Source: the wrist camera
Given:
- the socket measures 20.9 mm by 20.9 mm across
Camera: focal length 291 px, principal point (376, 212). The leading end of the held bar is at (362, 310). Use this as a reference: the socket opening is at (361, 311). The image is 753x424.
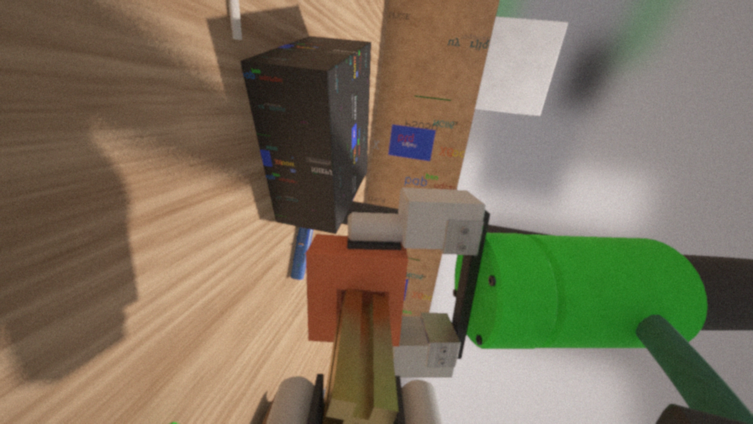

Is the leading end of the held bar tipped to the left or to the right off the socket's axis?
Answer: left
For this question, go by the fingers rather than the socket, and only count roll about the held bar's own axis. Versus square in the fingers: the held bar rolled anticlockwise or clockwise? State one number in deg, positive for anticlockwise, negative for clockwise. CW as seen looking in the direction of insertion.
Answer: -13.2
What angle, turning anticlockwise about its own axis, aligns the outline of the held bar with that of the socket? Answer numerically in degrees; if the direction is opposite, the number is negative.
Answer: 13.2
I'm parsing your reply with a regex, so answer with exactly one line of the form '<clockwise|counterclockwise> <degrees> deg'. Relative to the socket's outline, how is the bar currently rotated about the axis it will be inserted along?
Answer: clockwise 13.2 deg
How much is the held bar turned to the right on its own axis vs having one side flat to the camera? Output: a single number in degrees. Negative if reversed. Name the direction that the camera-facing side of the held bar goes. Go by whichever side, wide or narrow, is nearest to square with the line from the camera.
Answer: 13.2
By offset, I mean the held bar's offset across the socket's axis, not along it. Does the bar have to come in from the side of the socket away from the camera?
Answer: No
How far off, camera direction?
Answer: 2.3 mm too close to the camera.
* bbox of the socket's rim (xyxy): [340, 292, 384, 330]
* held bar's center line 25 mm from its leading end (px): (360, 351)
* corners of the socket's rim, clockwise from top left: (340, 292), (384, 294), (382, 330), (340, 327)
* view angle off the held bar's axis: 38.2°
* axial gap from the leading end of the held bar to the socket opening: 1.6 mm
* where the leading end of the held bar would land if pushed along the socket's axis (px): (362, 308)
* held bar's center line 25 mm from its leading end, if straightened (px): (357, 351)
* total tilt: 2.3°
